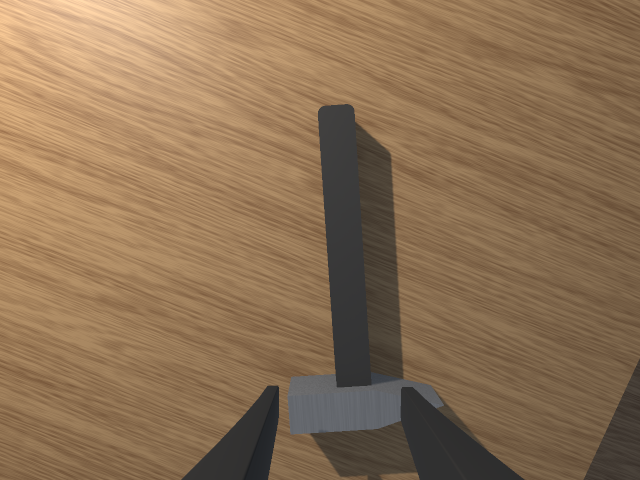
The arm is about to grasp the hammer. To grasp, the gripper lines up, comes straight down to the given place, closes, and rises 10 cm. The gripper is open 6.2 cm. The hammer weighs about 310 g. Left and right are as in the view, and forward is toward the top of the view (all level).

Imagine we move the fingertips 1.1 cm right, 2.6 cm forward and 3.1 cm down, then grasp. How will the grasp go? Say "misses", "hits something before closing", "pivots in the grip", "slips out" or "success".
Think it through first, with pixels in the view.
Open fingertips: (304, 331) and (407, 332)
Their height above the table: 0.9 cm
Way in: clear.
The fingers overlap it by 0.8 cm from their tips.
Width at the pads: 2.0 cm
Once gripped, the pads press on it head-on.
Weight: about 310 g
Center of mass: (348, 384), 3.1 cm horizontally from the middle of where it's gripped
The pads can hold that.
Answer: success
